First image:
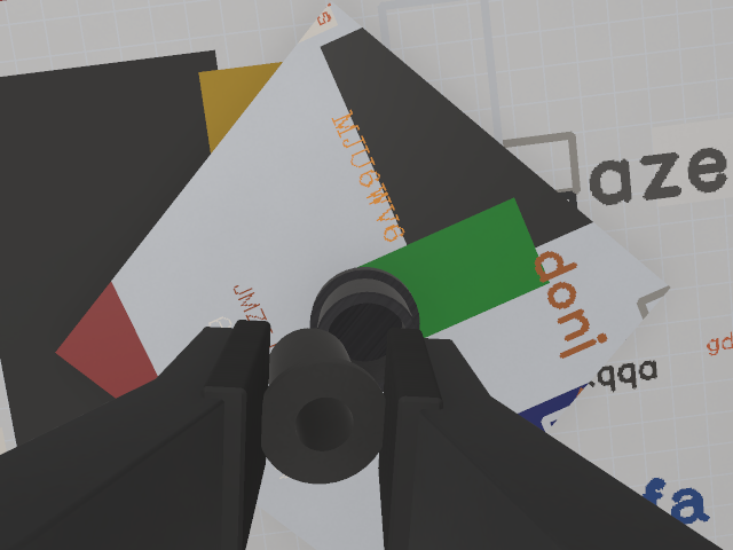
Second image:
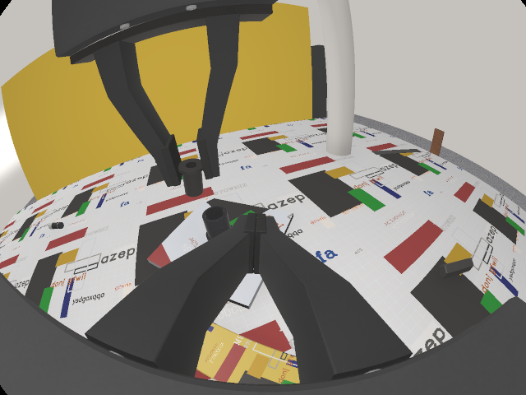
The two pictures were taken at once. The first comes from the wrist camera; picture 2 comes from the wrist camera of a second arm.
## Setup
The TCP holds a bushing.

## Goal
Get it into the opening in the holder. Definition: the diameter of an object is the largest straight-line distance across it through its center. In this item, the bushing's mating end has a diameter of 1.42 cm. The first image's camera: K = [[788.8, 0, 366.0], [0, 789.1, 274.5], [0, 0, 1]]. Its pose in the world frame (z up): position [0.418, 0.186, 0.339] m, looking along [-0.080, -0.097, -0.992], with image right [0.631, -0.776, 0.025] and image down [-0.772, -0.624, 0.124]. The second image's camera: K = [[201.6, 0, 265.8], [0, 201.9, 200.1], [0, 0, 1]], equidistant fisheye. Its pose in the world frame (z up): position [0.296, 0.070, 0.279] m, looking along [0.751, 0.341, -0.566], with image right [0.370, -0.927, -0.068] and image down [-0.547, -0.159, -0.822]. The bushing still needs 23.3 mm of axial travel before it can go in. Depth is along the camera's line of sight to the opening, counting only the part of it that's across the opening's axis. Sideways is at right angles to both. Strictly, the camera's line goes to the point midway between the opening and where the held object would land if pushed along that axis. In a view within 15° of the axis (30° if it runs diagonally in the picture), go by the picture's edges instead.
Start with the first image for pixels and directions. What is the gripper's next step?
Tilt the bushing's rear end 8° left and 8° up in the image, pivoting on its tip. Shift the bushing 10.7 mm right and 1.0 mm down in the image. Then guide it straight in.

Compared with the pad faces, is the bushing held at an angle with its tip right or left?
left
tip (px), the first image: (308, 367)
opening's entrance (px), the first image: (367, 344)
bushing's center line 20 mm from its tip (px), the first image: (322, 416)
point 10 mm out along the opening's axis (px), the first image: (368, 355)
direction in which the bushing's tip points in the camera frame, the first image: [-0.17, -0.25, 0.95]
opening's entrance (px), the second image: (214, 213)
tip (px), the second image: (194, 191)
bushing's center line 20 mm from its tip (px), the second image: (191, 168)
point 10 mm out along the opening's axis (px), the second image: (211, 203)
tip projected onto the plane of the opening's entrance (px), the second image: (201, 215)
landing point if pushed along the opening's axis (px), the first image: (314, 339)
